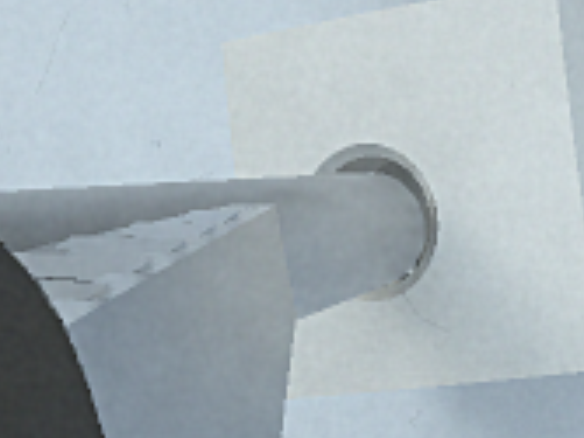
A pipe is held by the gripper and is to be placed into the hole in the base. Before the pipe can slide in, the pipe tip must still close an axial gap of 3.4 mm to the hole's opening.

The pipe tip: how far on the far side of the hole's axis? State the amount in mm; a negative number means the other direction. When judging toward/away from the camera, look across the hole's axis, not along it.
-2.2
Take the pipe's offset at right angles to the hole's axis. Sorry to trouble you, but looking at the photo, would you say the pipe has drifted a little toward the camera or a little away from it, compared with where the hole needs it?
toward
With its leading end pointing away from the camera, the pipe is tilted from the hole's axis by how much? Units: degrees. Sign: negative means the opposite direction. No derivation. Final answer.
+9
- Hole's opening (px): (367, 222)
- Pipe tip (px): (371, 229)
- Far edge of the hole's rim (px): (312, 231)
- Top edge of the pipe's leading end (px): (363, 173)
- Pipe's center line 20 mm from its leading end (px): (324, 239)
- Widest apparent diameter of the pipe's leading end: 114 px
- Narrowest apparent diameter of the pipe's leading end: 104 px
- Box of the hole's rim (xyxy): [311, 156, 426, 288]
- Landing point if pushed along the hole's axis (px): (382, 227)
